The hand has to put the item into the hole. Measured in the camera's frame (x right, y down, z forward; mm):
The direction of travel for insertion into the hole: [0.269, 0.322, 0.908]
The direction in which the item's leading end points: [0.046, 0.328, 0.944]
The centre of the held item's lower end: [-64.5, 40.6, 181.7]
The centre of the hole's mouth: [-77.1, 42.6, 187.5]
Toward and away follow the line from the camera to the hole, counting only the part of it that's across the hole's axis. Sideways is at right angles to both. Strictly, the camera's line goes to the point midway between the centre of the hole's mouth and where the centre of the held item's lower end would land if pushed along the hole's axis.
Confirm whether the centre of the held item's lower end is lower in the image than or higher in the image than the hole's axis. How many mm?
Higher, 3 mm
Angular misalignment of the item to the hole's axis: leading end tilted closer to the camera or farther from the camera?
Farther
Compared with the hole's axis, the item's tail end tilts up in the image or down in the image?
Up
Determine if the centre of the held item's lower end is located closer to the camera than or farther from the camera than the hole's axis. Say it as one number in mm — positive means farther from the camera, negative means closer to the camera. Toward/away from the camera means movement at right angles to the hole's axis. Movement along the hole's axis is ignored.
-14
